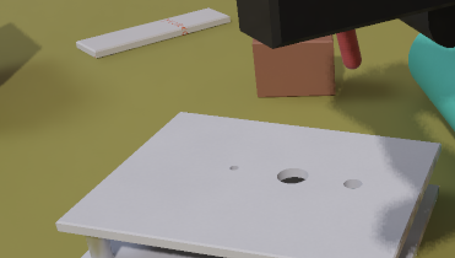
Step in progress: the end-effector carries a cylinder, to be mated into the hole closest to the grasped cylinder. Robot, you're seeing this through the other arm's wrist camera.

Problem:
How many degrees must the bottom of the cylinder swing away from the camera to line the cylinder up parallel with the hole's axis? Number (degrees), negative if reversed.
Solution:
-10
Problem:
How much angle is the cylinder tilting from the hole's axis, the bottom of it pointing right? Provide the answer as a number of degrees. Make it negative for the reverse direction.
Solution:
11
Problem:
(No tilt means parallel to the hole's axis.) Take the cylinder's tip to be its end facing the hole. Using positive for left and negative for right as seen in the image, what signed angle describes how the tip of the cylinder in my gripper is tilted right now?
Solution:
-11°
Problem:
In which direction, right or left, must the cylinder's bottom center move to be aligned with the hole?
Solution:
Left
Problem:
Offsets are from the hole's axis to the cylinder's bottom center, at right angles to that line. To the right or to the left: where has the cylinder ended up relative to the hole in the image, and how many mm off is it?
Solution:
To the right, 0.9 mm
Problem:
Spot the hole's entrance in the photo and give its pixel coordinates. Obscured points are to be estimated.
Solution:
(352, 183)
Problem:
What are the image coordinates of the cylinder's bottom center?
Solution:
(354, 67)
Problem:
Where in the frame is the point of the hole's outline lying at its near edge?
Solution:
(353, 188)
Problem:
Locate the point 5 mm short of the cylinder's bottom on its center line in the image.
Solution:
(349, 48)
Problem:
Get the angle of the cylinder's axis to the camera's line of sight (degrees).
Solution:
59 degrees
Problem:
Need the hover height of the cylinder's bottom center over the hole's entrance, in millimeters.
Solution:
29.8 mm
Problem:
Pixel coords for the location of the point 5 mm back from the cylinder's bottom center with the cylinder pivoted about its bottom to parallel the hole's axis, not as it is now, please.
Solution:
(353, 45)
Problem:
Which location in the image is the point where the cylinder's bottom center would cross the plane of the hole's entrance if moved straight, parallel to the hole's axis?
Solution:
(356, 183)
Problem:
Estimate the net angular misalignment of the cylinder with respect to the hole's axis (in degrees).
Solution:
15 degrees
